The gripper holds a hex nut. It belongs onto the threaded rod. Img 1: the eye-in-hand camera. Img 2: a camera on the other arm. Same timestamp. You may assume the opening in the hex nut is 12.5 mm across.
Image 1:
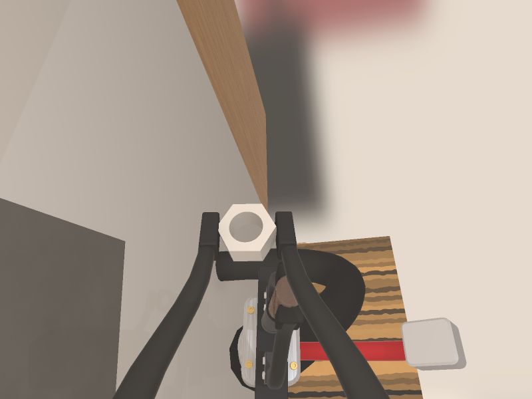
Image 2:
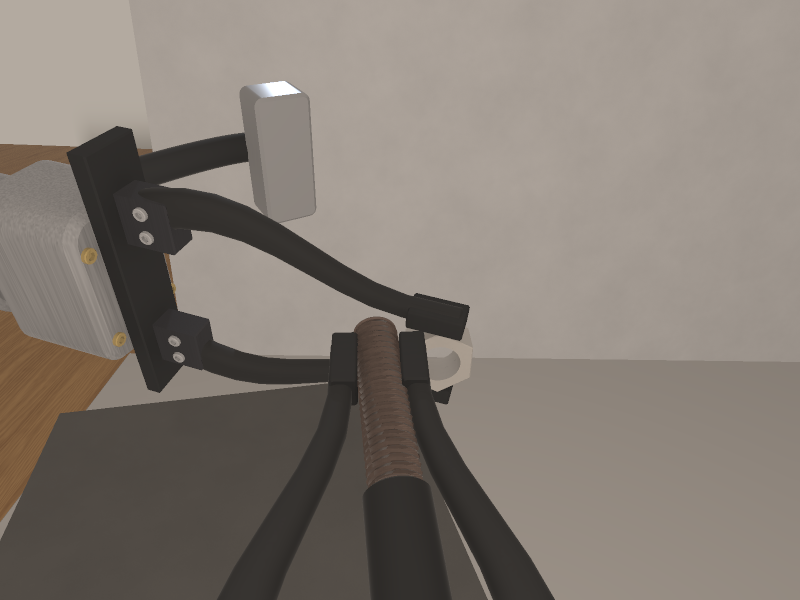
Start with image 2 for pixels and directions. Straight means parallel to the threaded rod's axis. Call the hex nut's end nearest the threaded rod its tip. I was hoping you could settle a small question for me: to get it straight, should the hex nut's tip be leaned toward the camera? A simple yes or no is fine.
No
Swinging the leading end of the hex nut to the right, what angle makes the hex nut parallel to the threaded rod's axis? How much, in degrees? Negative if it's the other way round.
4
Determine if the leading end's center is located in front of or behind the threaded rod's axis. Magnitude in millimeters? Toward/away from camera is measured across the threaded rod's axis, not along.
Behind, 19.6 mm
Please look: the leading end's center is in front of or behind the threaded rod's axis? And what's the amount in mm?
Behind, 19.6 mm
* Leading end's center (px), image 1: (249, 238)
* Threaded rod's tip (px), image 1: (291, 289)
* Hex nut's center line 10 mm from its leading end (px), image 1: (246, 226)
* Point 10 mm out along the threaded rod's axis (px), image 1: (294, 283)
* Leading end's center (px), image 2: (439, 364)
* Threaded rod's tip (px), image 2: (374, 331)
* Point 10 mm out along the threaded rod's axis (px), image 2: (371, 307)
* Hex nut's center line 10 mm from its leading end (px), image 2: (436, 343)
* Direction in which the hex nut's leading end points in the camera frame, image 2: [0.03, 0.55, -0.84]
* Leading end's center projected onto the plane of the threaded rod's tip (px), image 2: (440, 368)
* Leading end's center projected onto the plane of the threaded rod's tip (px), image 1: (249, 239)
